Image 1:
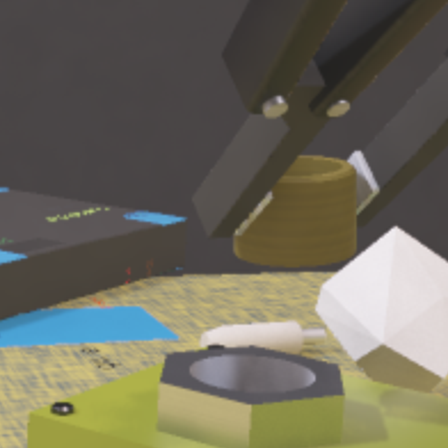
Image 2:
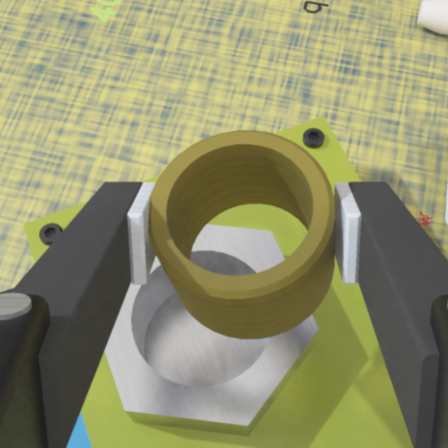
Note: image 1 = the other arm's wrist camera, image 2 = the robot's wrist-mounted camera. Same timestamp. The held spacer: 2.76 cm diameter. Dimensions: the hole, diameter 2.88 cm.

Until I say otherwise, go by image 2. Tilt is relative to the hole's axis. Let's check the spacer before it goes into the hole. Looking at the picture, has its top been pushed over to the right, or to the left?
Left
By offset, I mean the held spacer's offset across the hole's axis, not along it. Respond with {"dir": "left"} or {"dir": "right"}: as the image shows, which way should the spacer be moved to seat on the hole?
{"dir": "left"}
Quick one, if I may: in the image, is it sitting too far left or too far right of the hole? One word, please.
right
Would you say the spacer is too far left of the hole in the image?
No
